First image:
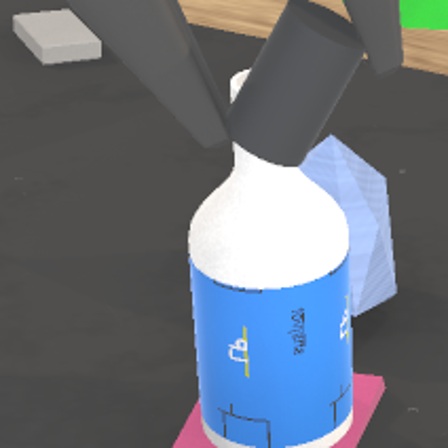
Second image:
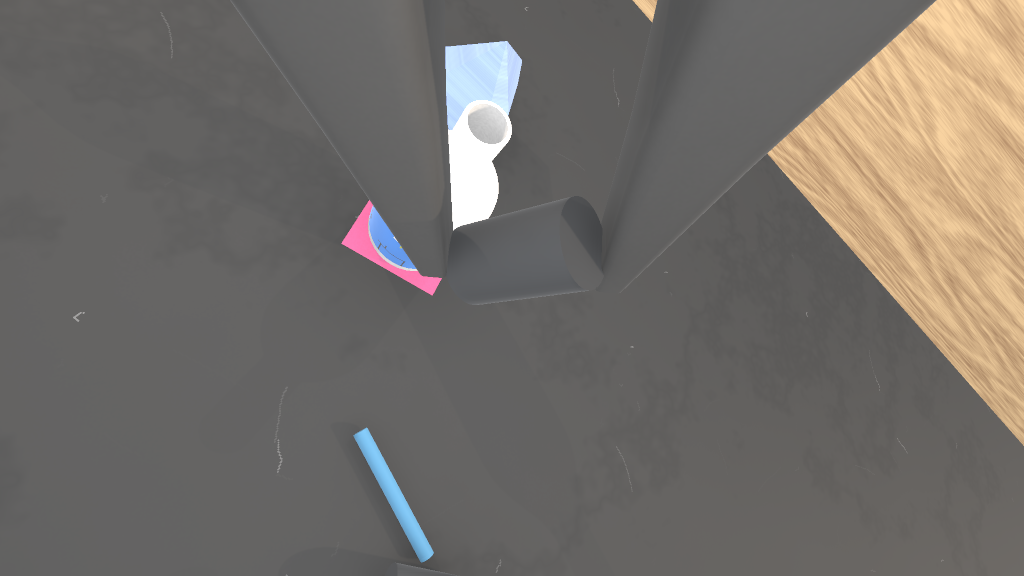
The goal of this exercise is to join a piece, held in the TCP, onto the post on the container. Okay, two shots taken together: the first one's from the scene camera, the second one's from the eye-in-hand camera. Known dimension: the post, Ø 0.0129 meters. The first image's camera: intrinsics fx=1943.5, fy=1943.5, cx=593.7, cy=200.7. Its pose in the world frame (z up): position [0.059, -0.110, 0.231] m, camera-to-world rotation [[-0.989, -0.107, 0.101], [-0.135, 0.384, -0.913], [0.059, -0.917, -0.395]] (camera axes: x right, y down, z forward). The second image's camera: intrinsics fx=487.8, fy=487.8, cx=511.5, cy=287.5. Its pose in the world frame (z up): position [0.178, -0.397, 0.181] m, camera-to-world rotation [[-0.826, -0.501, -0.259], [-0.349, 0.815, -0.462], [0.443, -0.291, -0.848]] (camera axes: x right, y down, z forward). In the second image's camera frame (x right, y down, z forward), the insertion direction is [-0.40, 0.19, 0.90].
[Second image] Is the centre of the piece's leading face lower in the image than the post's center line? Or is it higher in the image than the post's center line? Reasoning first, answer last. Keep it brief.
Leading end at x=471, y=265, post at x=487, y=123
Gap along the axis ≈ 6.2 mm
Pushed straight on, it lands at x=462, y=271
Its miss has a component of 151.1 px down in the image
Scale that way ≈ 4.02 px/mm
Offset = 151.1 / 4.02 = 37.6 mm
Answer: Lower
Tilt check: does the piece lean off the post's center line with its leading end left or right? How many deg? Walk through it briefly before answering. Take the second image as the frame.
Leading end at x=471, y=265
20 mm back along its center line: x=550, y=249
If it were straight, that would be at x=507, y=239
The difference has a component of 49.3 px right
At about 5.01 px/mm, that's 49.3 / 5.01 = 9.8 mm
Its tail end leans asin(9.8 / 20) = 29° that way, so its leading end points left
Answer: 29° left
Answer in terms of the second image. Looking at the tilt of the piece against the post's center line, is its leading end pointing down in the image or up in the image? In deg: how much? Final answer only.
0°
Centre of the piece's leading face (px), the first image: x=262, y=142
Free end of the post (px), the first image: x=261, y=81
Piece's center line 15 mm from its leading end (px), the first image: x=298, y=77
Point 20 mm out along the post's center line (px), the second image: x=521, y=76
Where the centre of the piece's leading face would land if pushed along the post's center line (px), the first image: x=264, y=170
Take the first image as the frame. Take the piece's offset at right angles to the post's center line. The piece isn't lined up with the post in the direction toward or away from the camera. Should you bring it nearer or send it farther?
Farther
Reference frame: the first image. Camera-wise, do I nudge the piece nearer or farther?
farther
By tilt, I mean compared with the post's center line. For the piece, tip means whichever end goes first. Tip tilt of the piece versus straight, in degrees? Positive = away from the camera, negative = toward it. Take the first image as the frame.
-4°
